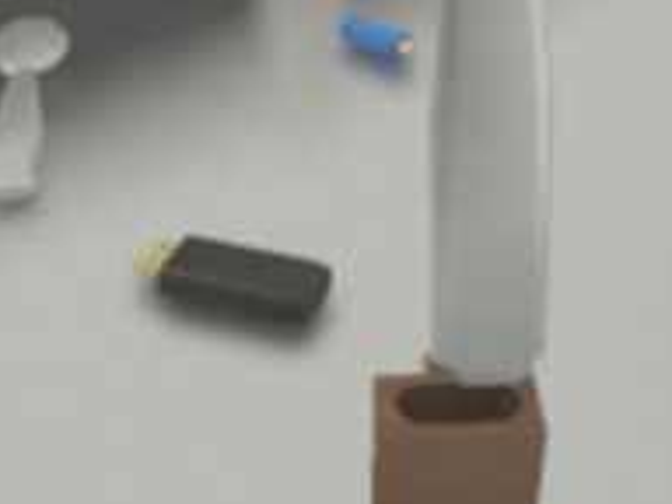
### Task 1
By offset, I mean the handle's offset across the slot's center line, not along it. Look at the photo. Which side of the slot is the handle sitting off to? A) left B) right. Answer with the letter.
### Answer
B
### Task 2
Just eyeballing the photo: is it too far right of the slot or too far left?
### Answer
It's too far right.
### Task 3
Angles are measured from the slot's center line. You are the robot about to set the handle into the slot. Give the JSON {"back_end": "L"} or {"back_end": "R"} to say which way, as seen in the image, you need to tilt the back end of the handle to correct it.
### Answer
{"back_end": "R"}
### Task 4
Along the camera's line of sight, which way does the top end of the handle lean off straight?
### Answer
Away from the camera
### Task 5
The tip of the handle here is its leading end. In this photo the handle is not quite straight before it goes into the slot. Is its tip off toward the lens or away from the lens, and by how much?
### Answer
Toward the lens, 13°
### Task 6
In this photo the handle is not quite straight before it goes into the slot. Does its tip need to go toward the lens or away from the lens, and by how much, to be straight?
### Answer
Away from the lens, 13°
